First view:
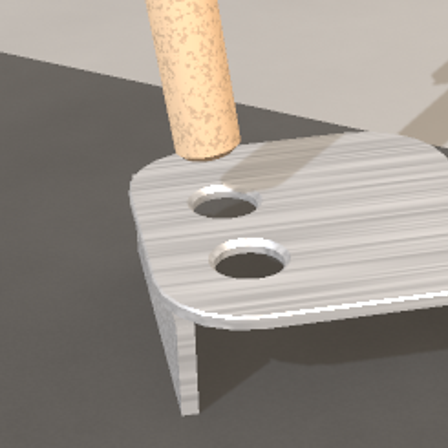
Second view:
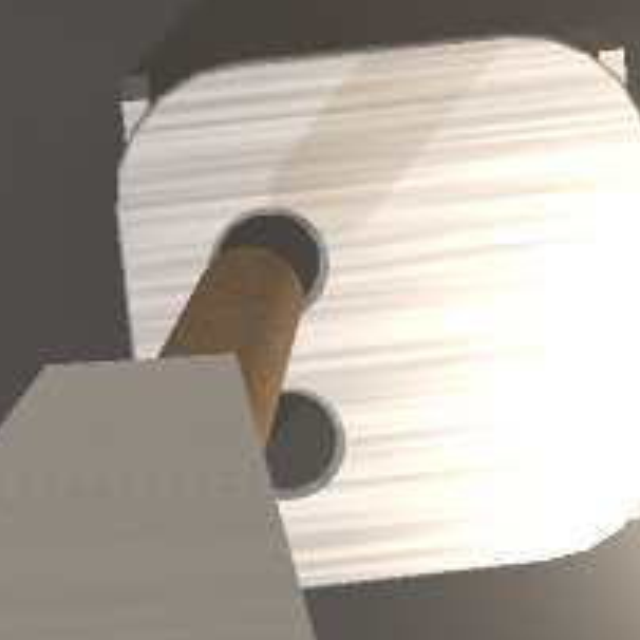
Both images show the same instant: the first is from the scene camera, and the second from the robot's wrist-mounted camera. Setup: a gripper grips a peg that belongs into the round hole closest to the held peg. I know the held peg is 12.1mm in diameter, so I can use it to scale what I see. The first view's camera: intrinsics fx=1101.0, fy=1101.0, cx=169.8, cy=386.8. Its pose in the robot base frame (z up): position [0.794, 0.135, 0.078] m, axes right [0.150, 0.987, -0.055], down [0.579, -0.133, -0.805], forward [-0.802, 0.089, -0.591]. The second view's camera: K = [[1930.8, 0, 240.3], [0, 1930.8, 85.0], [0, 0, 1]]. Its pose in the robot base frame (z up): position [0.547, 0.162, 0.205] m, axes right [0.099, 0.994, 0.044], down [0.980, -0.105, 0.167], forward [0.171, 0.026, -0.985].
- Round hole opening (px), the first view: [224, 200]
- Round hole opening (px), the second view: [269, 265]
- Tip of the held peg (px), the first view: [209, 151]
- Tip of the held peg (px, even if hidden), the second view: [250, 296]
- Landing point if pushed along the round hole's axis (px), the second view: [246, 271]
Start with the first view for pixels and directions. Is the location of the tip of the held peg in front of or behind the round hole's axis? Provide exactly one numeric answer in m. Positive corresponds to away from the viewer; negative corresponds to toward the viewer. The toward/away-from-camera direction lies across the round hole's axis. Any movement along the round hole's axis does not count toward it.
-0.0009
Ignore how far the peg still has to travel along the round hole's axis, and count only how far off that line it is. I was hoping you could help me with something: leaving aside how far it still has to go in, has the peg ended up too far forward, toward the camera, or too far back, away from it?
forward
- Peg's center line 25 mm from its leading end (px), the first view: [183, 14]
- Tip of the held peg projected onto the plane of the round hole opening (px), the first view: [210, 203]
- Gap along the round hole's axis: 0.0107 m
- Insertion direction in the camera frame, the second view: [-0.04, -0.17, 0.98]
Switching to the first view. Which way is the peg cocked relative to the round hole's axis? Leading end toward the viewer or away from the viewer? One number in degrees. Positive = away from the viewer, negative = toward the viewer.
-3.0
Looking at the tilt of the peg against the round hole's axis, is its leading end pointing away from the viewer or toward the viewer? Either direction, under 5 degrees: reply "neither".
neither
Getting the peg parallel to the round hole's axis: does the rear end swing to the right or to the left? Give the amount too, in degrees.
Right, 7.9 degrees
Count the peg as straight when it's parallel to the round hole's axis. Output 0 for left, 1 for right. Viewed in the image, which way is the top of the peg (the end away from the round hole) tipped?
0
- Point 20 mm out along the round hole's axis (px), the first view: [221, 100]
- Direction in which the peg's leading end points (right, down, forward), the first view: [0.19, 0.82, 0.54]
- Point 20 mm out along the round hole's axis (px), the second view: [279, 313]
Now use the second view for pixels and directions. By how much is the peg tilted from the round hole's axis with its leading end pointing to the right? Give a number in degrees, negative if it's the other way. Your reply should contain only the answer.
+6.9
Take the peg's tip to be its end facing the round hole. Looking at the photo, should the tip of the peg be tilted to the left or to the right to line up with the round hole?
To the left.
